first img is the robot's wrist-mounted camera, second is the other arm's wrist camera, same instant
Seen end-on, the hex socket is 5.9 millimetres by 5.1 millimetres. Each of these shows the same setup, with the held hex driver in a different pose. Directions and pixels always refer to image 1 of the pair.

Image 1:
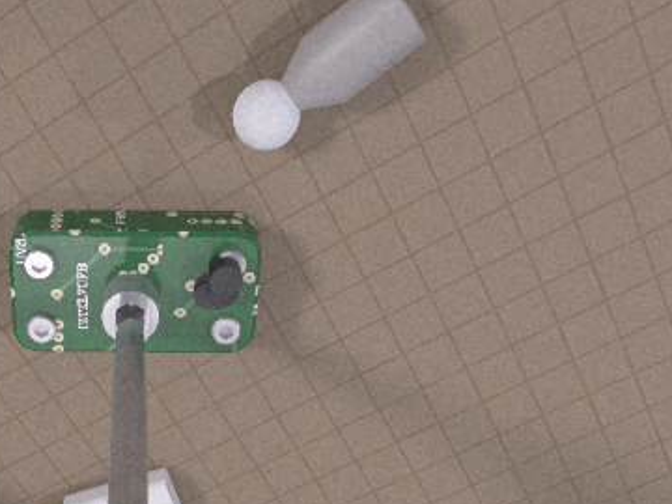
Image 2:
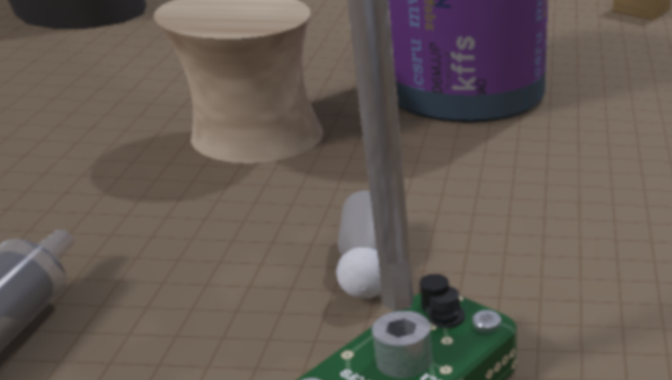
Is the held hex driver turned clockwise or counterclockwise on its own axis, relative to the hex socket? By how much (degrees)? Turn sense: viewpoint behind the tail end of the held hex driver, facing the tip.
0°
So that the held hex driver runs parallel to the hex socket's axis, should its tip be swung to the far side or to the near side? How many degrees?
0°
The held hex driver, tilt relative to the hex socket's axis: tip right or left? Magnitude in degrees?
0°
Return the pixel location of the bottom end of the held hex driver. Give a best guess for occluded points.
(130, 331)
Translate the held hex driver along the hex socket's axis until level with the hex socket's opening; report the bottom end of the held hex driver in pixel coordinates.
(130, 317)

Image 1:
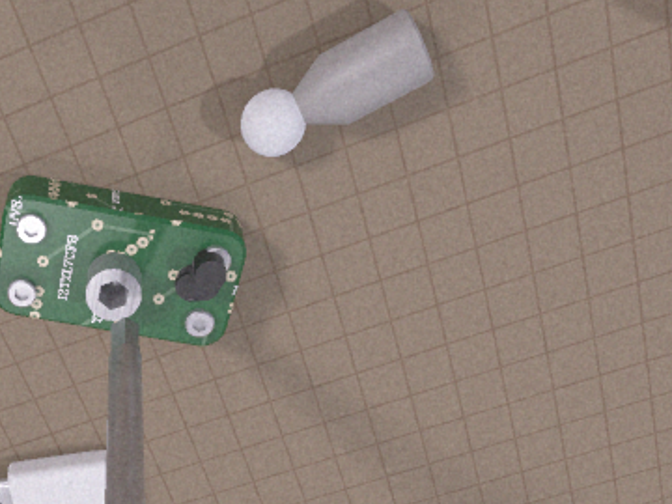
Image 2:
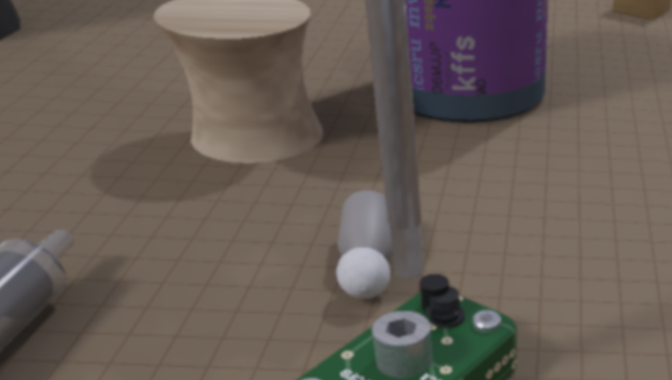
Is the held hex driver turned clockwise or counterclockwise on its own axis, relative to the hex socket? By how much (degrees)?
counterclockwise, 10°
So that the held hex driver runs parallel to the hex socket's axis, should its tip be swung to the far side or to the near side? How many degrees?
0°
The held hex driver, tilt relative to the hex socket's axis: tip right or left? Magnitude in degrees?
0°
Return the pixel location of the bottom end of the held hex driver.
(125, 330)
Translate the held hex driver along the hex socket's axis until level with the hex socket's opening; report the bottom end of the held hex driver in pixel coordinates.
(125, 302)

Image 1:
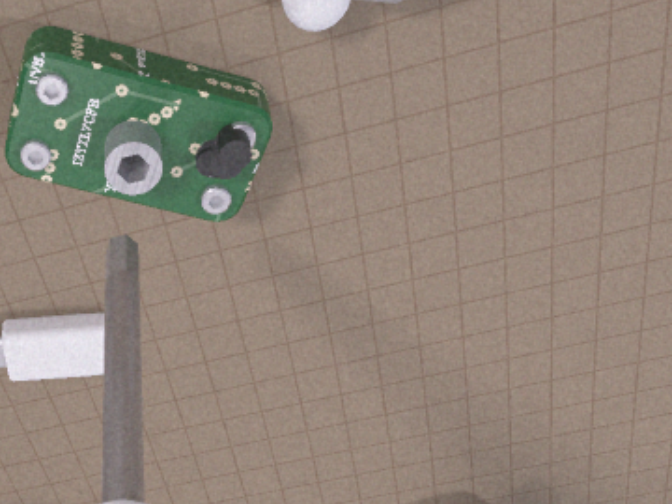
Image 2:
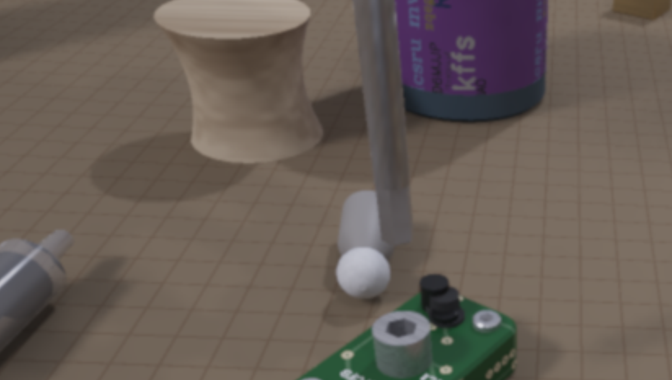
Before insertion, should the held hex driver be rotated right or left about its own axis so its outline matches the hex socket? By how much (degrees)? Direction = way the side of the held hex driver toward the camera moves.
right, 2°
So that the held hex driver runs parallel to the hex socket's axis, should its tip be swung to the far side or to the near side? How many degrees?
0°
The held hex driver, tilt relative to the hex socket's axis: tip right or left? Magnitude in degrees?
0°
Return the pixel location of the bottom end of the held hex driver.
(122, 247)
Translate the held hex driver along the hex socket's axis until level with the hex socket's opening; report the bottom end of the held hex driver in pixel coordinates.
(121, 180)

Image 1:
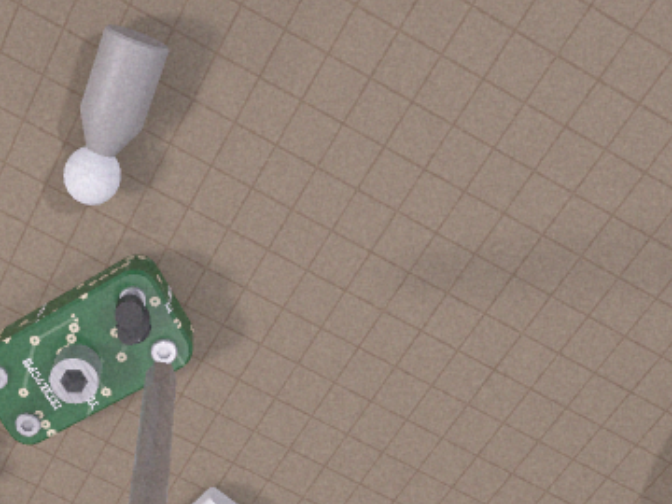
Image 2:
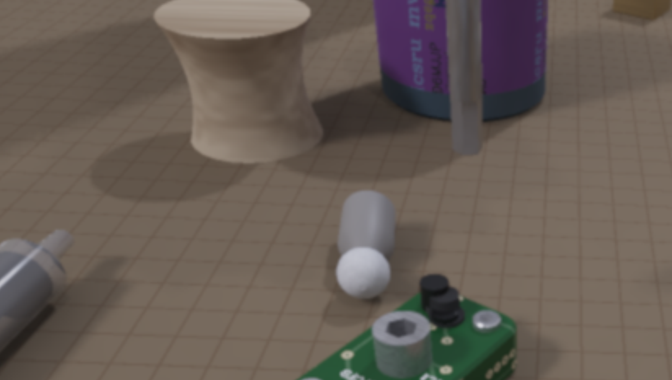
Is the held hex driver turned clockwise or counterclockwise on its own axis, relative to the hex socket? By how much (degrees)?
clockwise, 9°
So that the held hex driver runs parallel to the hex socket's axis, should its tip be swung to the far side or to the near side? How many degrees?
0°
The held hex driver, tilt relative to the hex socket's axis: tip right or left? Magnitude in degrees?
0°
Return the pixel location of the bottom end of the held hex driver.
(161, 373)
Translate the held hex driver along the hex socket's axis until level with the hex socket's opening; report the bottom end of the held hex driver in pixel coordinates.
(166, 322)

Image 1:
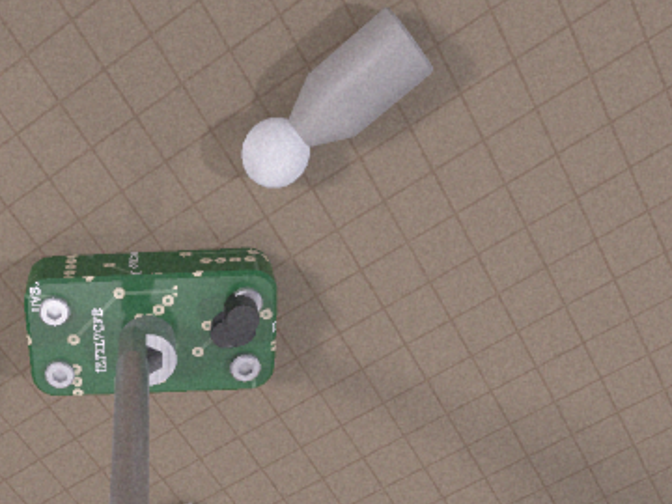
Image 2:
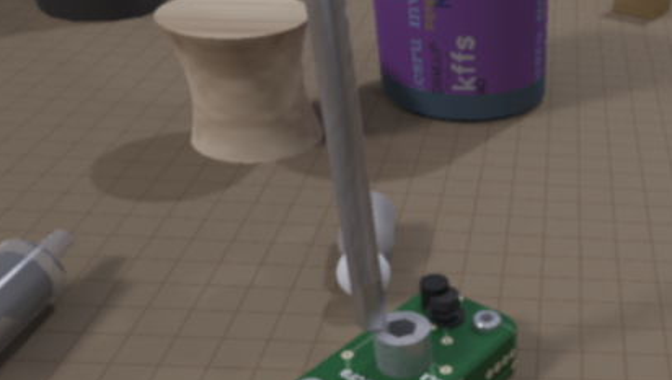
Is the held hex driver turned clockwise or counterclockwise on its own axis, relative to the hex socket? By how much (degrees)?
clockwise, 3°
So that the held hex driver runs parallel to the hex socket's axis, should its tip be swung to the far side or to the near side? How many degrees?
near side, 1°
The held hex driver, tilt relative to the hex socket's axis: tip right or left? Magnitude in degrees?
0°
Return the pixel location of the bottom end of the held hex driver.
(132, 338)
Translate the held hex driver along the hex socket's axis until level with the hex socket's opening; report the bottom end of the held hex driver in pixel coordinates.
(132, 337)
